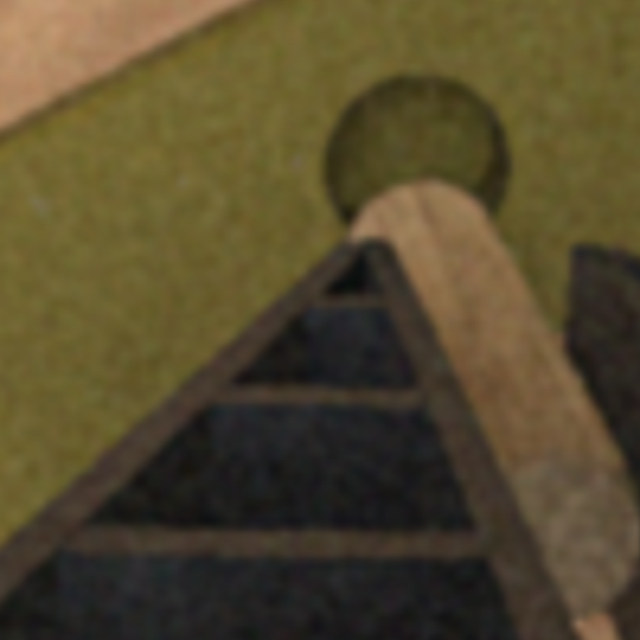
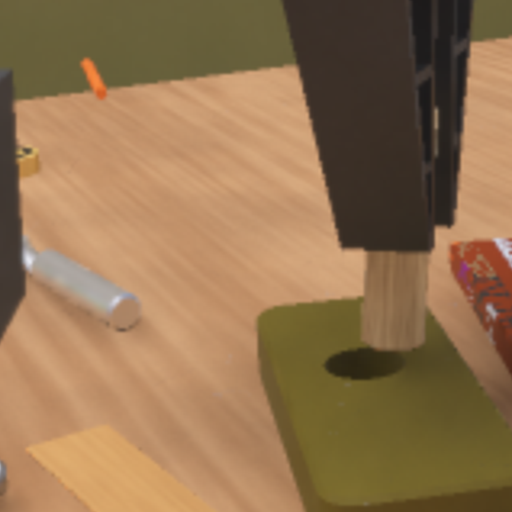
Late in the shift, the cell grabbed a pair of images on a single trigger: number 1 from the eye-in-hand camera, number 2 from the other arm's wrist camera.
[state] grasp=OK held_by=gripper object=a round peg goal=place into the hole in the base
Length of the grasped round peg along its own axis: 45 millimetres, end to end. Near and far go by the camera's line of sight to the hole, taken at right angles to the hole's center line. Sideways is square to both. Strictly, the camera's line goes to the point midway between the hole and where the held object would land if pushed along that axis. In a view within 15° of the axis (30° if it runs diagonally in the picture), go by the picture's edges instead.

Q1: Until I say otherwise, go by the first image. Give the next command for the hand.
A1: Tilt the round peg's tail end 5° toward the camera, pivoting on its tip. Move the round peg 2.7 mm right and 5.0 mm toward the camera. Then push it straight in.
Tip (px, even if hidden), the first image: (420, 251)
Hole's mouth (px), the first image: (417, 166)
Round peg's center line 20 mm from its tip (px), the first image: (466, 358)
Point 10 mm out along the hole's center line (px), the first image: (433, 197)
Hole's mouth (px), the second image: (364, 363)
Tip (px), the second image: (392, 341)
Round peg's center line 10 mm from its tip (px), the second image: (395, 290)
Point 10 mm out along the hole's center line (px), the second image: (362, 313)
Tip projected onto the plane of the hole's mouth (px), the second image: (393, 366)
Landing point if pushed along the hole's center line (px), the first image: (412, 234)
